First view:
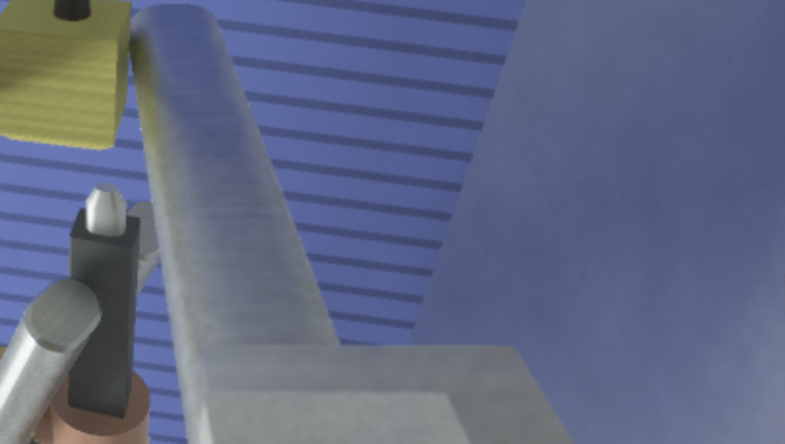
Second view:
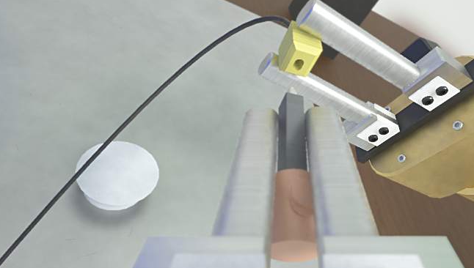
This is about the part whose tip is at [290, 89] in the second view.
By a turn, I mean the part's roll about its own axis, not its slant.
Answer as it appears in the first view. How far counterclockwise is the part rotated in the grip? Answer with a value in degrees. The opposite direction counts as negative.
+21
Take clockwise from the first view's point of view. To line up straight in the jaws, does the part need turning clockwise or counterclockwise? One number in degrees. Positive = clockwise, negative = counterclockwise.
+21
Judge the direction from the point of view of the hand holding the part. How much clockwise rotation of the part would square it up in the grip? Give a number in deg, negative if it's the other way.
-21
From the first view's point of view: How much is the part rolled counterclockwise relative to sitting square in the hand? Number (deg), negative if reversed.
+21
